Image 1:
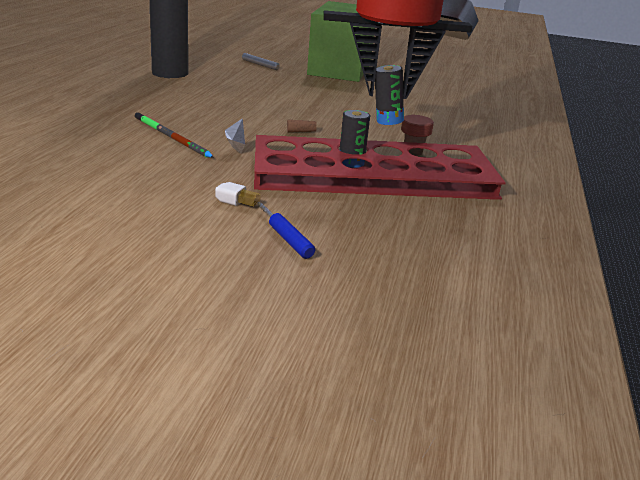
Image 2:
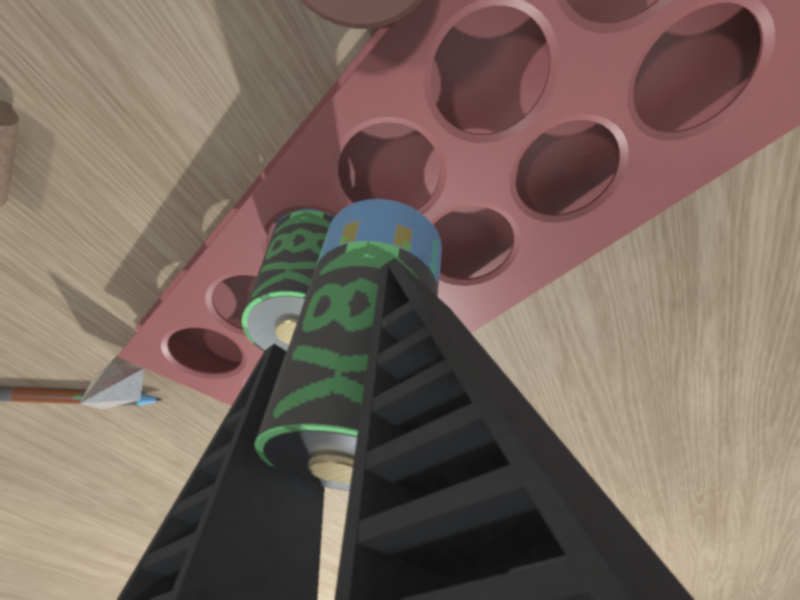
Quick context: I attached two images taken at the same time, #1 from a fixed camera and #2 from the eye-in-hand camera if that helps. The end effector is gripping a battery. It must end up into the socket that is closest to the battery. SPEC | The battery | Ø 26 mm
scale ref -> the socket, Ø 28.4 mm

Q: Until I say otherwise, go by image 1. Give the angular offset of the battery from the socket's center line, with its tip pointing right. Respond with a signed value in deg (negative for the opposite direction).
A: 9.6

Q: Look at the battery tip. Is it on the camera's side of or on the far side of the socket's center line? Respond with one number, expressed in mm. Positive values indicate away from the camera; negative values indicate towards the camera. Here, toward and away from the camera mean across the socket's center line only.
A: -1.1

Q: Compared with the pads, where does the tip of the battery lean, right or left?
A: Right

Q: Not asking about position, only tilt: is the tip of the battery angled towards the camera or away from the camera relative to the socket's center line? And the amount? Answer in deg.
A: Away, 1.4°

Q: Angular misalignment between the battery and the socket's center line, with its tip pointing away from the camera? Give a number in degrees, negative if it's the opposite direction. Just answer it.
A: 1.4

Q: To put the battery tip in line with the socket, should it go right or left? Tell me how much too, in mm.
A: Right, 1.8 mm

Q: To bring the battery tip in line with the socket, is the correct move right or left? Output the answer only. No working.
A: Right
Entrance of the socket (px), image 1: [388, 150]
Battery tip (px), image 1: [390, 120]
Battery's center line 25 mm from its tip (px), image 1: [389, 95]
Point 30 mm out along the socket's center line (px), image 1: [392, 120]
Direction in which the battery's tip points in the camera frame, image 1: [0.09, 0.87, 0.48]
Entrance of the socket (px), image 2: [389, 175]
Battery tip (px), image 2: [384, 245]
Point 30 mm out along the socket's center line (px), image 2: [388, 237]
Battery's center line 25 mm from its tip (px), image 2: [366, 333]
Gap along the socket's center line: 30.3 mm
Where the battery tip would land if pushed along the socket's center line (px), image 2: [385, 182]
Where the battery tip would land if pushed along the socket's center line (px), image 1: [386, 150]

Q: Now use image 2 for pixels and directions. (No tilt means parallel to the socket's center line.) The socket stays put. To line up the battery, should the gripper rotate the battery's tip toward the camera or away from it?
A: Rotate the tip 6.7° away from the camera.

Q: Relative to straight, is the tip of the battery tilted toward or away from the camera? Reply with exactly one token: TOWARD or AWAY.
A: TOWARD

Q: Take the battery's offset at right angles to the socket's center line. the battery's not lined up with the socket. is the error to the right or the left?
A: to the left

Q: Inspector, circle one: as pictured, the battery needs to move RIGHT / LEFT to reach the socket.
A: Right
